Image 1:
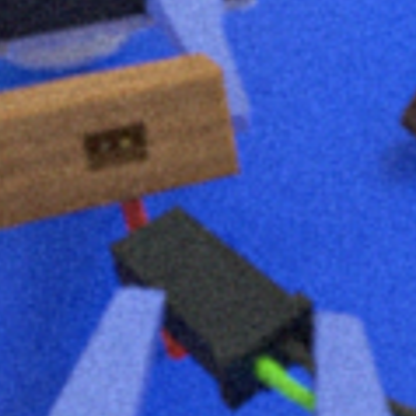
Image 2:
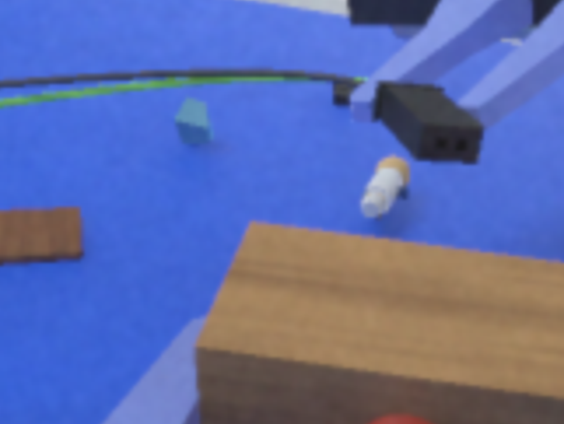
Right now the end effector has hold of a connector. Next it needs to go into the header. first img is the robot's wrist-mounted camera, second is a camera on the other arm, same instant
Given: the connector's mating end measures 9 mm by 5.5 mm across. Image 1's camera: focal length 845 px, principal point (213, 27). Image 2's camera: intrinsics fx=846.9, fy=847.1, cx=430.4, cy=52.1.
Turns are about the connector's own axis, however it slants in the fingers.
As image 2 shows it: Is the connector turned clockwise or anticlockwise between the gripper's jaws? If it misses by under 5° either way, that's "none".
Clockwise
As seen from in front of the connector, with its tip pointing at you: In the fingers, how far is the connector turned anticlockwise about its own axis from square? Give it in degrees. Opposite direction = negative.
-16
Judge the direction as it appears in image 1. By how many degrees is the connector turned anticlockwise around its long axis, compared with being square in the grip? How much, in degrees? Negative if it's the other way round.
+16
